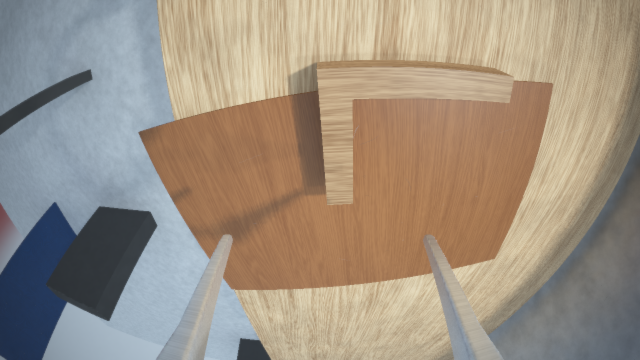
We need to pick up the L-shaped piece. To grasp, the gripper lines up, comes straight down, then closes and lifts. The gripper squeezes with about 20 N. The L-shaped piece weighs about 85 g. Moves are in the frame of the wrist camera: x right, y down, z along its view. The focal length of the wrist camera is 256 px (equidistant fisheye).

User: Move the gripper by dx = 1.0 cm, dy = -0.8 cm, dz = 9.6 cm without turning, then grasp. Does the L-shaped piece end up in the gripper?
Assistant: No.
